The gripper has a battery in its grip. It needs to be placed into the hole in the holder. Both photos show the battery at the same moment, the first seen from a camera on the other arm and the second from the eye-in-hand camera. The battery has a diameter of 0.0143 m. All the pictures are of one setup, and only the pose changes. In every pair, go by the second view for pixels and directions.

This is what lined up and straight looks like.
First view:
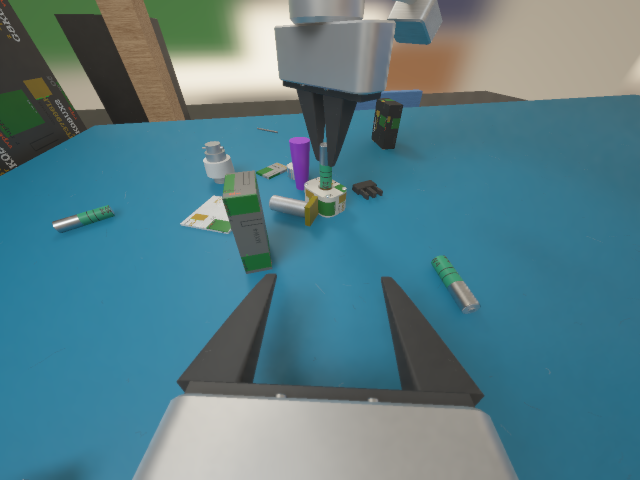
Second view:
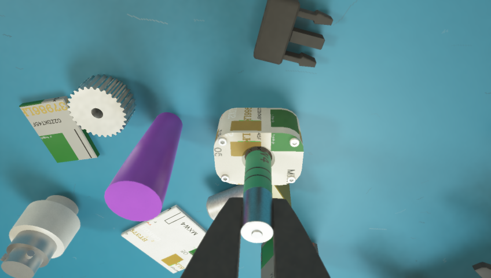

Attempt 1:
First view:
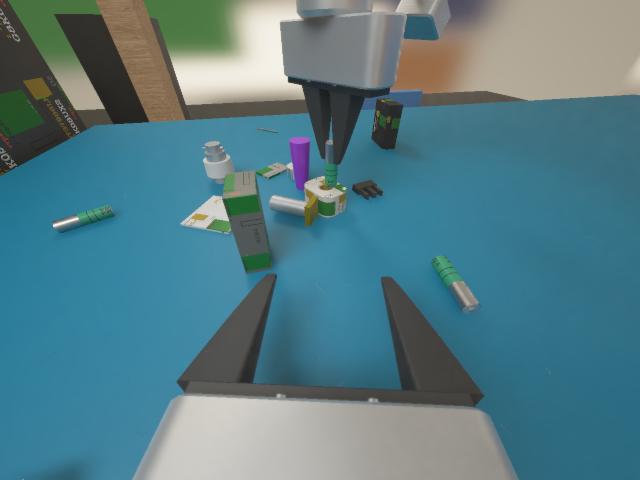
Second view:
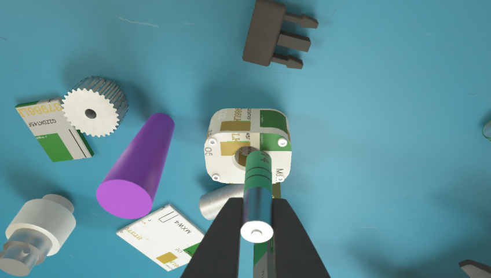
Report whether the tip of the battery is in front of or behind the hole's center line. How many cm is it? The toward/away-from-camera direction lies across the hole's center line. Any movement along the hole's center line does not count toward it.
in front, 0.25 cm
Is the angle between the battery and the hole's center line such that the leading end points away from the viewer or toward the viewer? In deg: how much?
0°
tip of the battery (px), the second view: (258, 160)
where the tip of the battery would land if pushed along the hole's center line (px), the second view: (259, 155)
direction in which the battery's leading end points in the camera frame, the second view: [0.05, -0.56, 0.83]
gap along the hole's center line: 0.41 cm

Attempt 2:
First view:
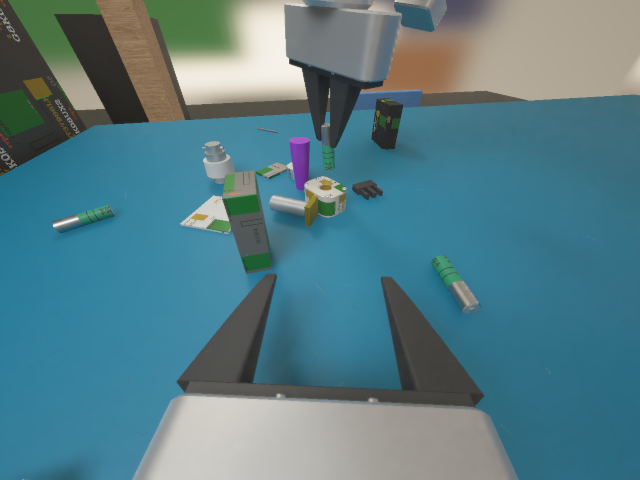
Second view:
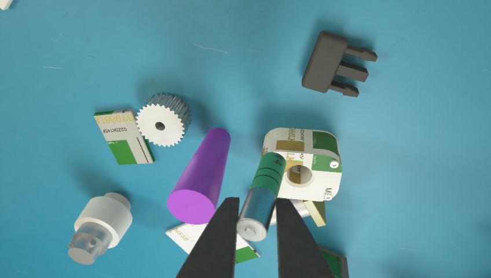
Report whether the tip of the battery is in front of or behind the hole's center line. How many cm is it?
in front, 1.95 cm
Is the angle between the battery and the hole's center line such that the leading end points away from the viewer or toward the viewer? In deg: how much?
away, 1°
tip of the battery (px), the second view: (273, 162)
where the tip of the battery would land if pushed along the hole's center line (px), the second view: (275, 149)
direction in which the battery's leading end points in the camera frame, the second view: [0.27, -0.53, 0.81]
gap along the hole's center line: 1.24 cm

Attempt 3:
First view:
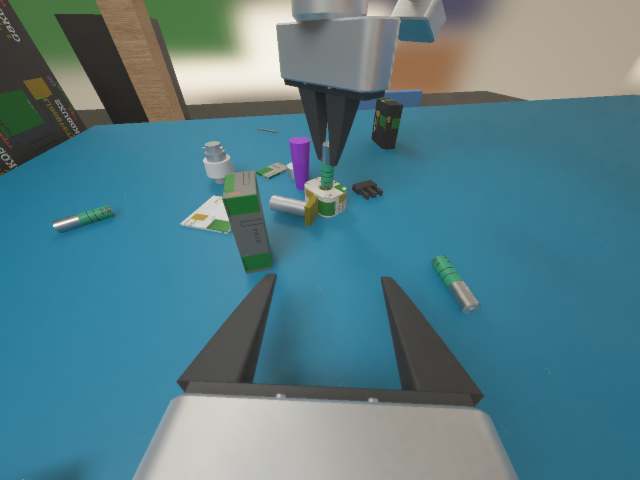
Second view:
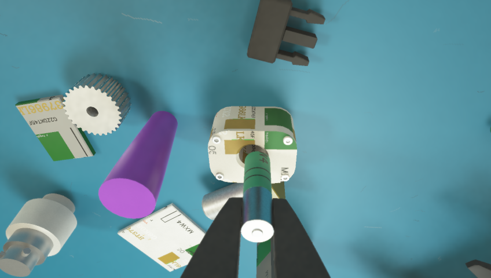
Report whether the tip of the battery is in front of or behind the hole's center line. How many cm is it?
behind, 0.09 cm
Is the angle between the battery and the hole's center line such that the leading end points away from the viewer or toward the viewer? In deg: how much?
away, 2°
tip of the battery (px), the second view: (257, 161)
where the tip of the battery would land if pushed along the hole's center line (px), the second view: (257, 158)
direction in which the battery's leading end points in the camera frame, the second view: [0.03, -0.54, 0.84]
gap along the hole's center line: 0.22 cm
